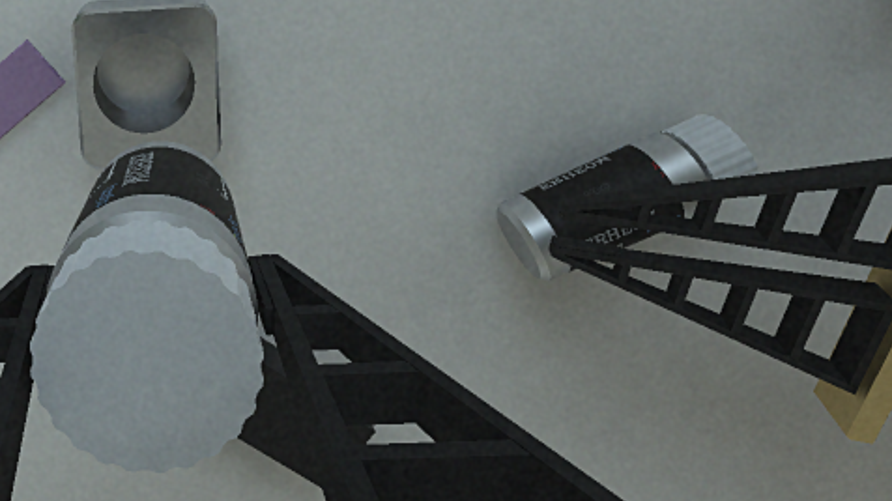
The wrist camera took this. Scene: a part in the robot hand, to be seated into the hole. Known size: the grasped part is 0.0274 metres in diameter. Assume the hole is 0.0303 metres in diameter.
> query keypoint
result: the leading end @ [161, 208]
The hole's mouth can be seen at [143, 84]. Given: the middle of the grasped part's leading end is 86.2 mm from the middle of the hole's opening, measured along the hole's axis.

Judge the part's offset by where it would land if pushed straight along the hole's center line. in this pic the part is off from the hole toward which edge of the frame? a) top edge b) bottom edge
b
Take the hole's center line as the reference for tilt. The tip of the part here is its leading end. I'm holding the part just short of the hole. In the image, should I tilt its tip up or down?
Up
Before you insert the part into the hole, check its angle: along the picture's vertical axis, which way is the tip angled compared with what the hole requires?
Down
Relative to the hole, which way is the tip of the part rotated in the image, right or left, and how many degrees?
Right, 3 degrees
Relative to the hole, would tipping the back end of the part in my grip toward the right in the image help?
Yes
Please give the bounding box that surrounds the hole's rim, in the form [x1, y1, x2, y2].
[93, 33, 194, 133]
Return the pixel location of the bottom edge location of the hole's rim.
[143, 133]
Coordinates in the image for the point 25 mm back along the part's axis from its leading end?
[157, 248]
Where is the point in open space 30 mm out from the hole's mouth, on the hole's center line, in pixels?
[144, 108]
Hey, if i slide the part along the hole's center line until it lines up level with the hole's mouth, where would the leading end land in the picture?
[152, 103]
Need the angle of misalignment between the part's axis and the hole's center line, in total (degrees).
7
